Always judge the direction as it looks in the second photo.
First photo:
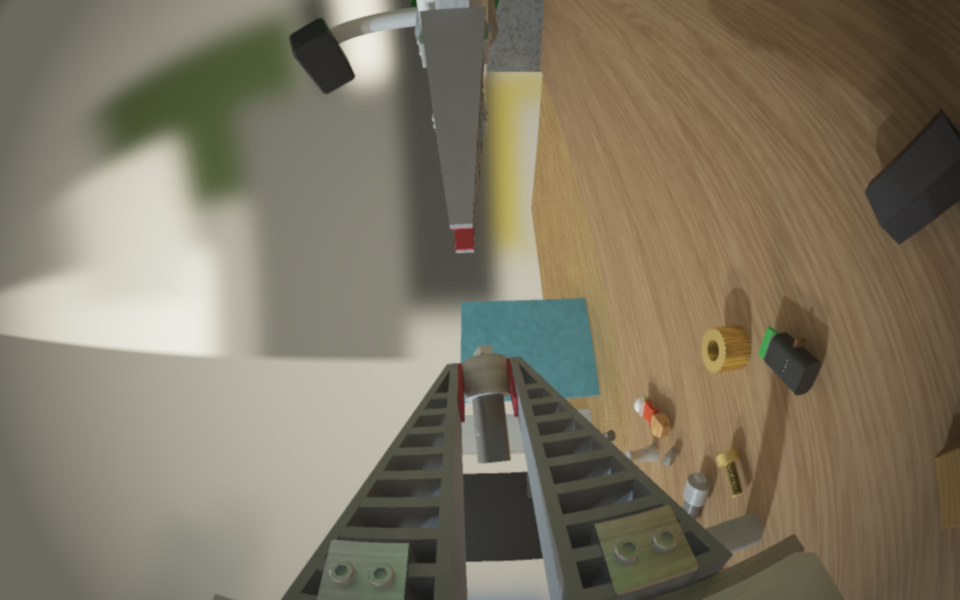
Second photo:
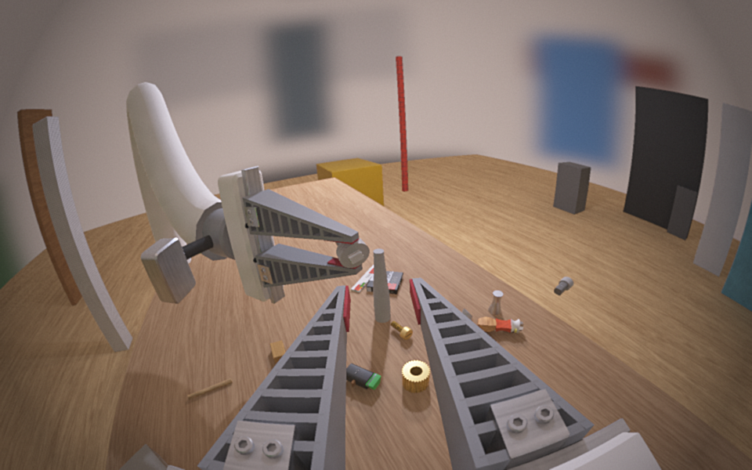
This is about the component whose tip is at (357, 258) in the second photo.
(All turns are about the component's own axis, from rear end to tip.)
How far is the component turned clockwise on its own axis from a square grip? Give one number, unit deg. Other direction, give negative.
-19

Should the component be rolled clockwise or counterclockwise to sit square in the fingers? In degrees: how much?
19° clockwise
